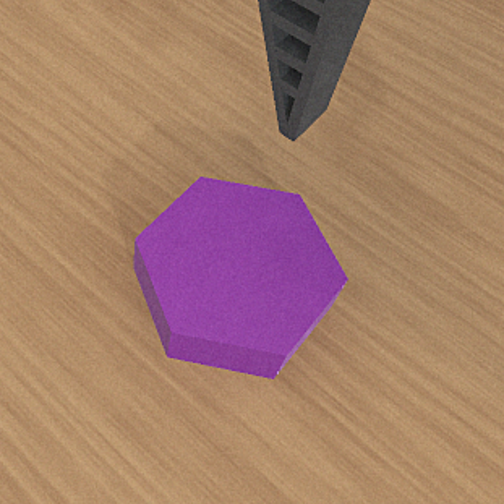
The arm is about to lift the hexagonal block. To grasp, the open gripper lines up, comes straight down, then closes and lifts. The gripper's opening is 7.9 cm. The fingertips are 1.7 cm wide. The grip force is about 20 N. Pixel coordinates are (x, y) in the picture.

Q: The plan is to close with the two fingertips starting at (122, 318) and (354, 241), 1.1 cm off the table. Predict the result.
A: It's held firmly, and lifts cleanly.
